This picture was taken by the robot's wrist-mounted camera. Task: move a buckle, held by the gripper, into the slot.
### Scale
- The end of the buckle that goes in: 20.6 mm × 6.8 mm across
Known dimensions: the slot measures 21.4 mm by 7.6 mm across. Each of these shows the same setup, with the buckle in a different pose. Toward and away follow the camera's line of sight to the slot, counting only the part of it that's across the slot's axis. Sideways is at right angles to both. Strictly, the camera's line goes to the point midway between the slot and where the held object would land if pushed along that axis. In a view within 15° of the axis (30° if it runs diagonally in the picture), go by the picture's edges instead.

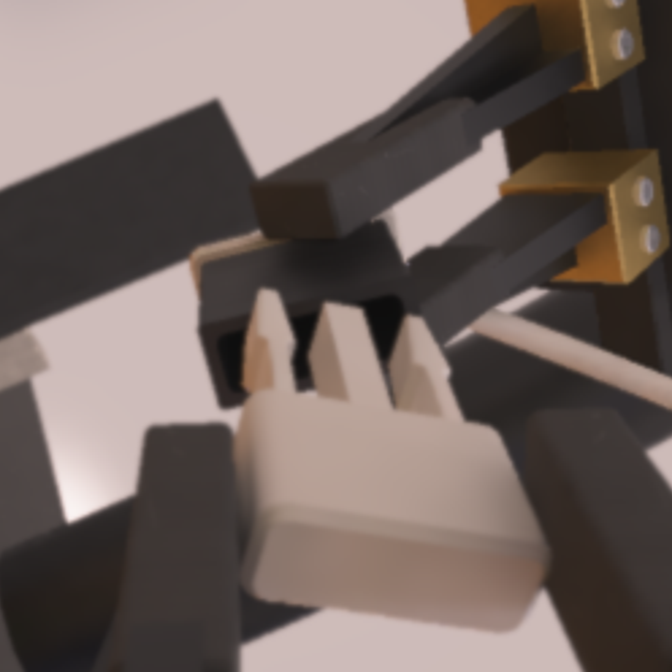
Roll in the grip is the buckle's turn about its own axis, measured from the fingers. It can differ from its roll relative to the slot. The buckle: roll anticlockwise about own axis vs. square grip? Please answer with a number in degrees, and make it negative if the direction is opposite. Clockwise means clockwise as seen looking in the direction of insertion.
-15

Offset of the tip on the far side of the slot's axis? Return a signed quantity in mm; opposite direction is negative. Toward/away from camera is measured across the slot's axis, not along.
-1.8

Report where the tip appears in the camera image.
[334, 330]

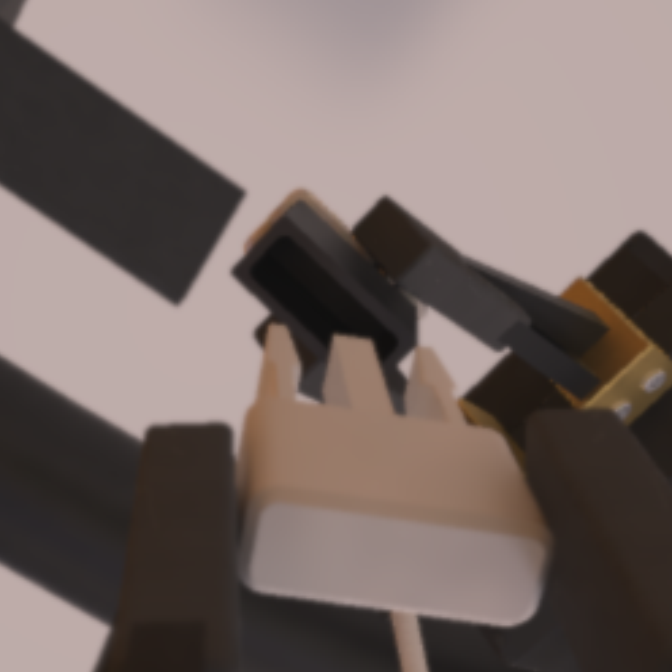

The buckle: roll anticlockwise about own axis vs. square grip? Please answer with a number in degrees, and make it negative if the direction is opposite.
-11

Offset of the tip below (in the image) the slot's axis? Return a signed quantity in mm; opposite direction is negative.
1.9

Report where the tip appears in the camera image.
[346, 364]

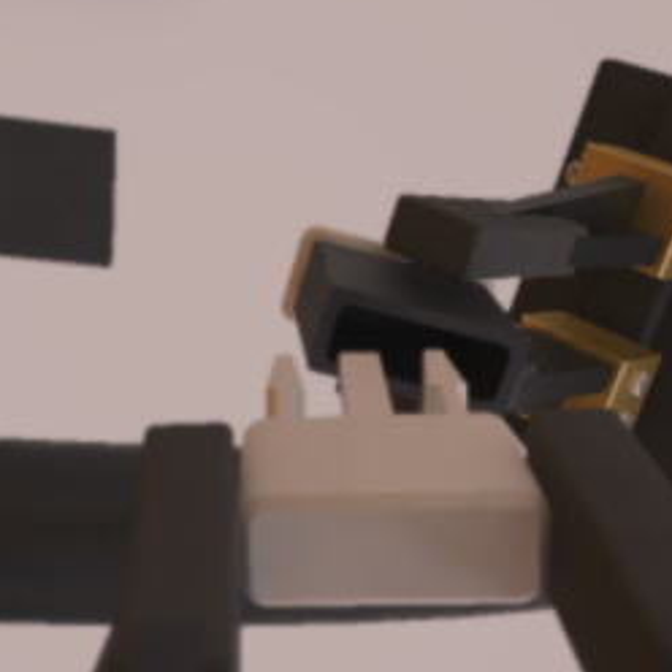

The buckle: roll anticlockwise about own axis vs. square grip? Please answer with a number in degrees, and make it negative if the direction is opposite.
0

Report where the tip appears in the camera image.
[358, 381]

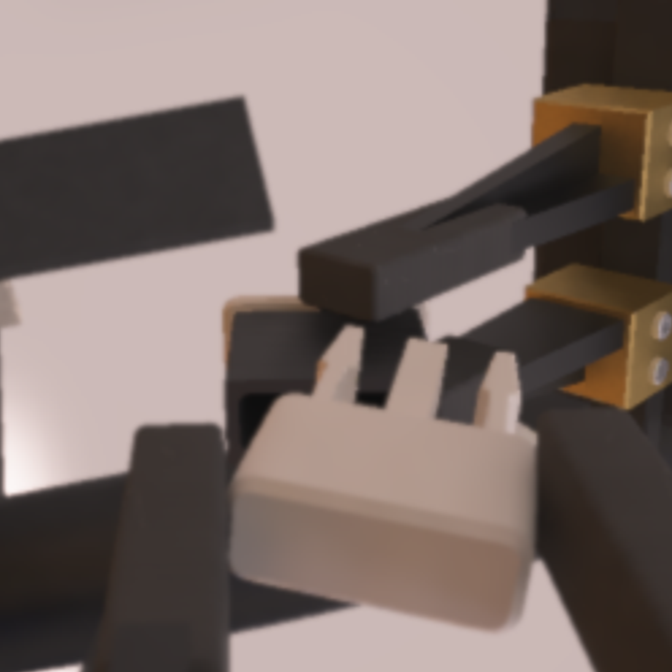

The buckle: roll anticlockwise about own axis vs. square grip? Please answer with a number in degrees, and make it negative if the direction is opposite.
-7

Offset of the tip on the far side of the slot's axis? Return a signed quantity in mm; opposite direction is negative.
-6.2

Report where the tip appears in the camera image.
[424, 368]

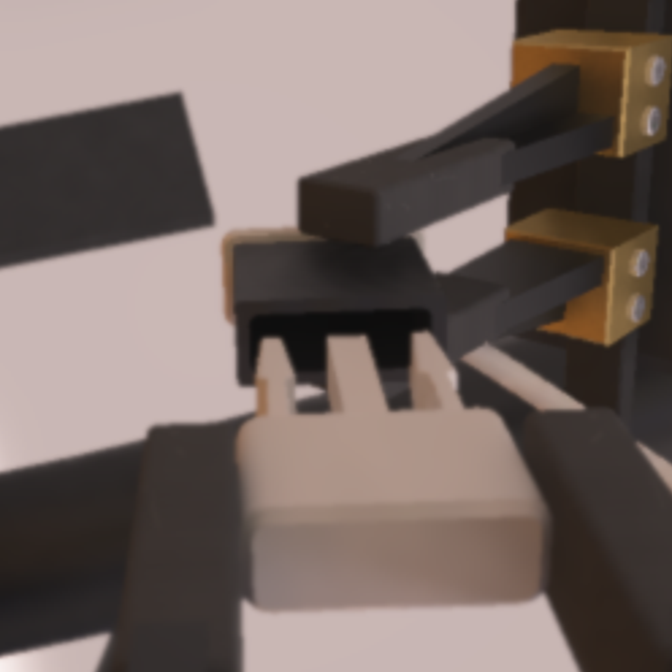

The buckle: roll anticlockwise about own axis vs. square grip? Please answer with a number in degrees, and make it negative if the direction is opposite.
0

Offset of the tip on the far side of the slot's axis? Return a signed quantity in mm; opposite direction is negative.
0.0

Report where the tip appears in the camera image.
[346, 364]

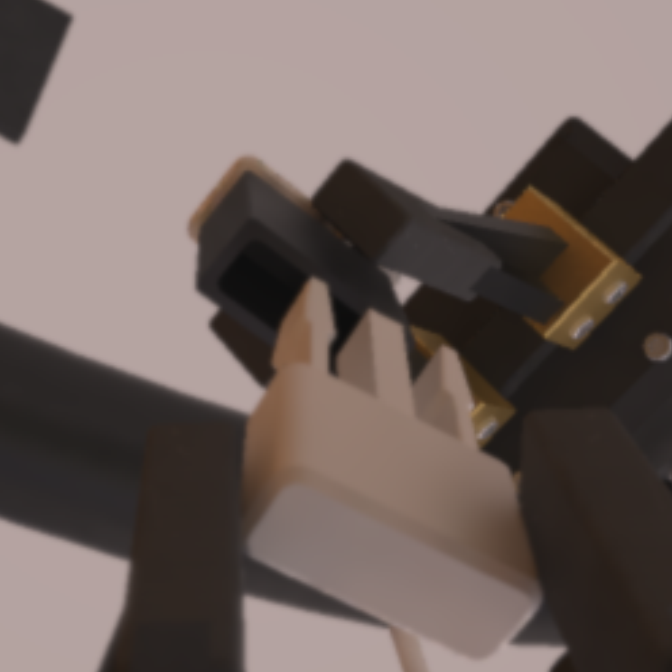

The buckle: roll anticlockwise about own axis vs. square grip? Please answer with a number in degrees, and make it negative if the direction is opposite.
-30

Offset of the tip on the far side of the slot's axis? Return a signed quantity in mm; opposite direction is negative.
2.6

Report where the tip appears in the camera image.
[369, 339]

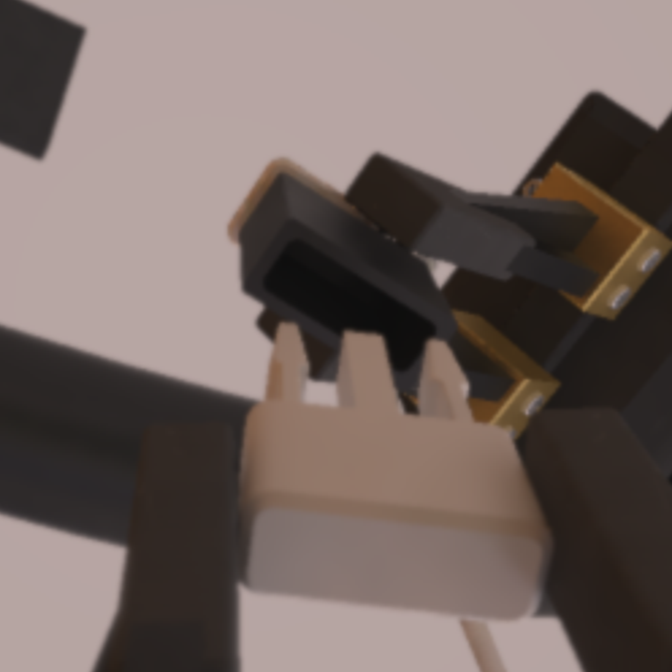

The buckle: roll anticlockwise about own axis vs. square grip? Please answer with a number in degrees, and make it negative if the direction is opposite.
-9

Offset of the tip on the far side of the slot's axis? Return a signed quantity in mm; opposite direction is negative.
2.4

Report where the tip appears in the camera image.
[358, 360]

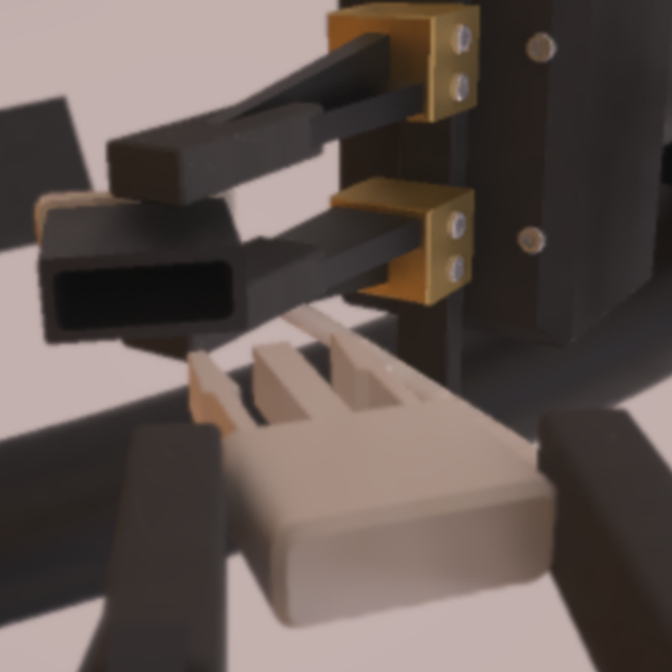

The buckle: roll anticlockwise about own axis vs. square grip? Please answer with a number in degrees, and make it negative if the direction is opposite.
0

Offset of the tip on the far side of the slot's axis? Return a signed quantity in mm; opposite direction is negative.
7.1

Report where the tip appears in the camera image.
[269, 370]
